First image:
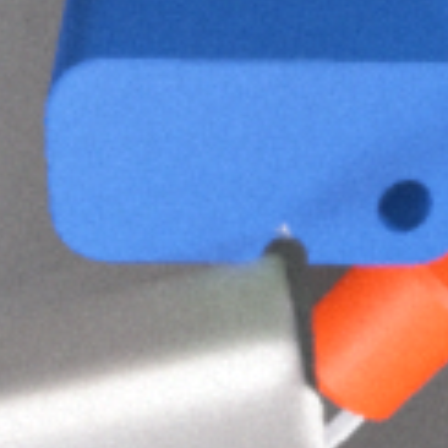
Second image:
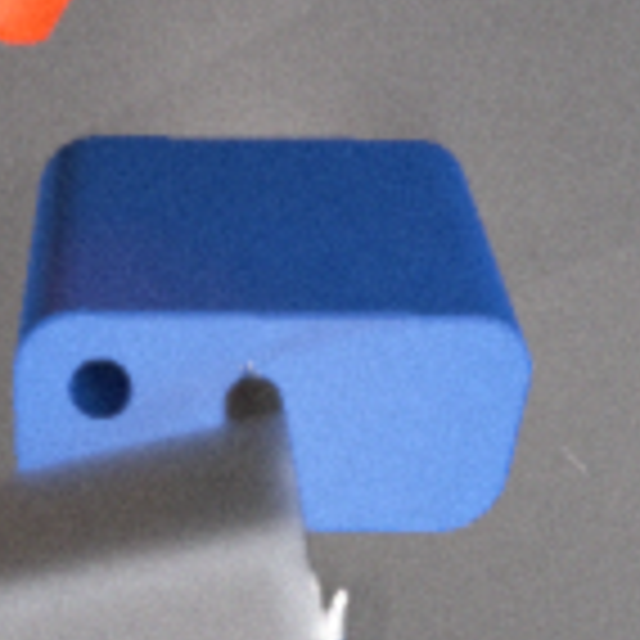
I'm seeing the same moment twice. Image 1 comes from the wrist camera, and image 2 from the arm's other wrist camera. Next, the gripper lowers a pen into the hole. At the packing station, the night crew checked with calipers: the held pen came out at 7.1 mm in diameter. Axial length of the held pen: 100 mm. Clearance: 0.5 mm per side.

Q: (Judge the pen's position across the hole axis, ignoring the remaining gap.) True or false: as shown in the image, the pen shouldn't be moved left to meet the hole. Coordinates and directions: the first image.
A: True
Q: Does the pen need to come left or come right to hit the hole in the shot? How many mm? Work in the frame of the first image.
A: Right, 17.8 mm
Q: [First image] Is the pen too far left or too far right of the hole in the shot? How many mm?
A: Left, 17.8 mm
